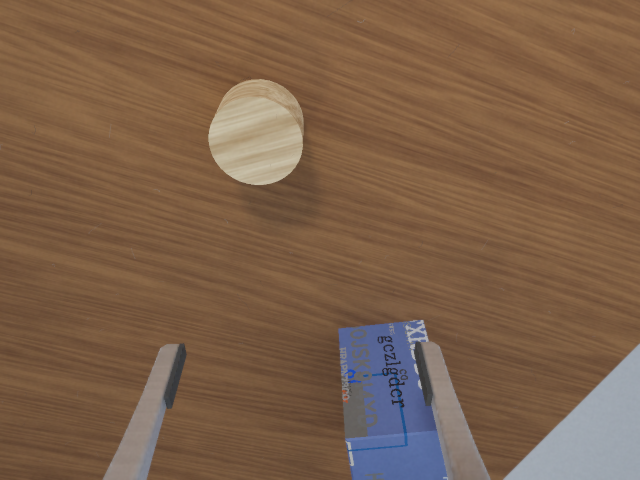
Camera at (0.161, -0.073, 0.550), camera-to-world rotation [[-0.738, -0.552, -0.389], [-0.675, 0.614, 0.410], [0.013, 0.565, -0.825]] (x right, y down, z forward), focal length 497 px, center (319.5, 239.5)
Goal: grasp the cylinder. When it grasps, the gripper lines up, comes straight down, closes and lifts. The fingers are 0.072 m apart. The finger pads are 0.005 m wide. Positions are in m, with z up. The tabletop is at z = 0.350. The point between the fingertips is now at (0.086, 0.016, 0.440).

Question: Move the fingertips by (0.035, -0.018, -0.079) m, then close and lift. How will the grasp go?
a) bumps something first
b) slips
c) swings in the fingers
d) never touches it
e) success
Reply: e
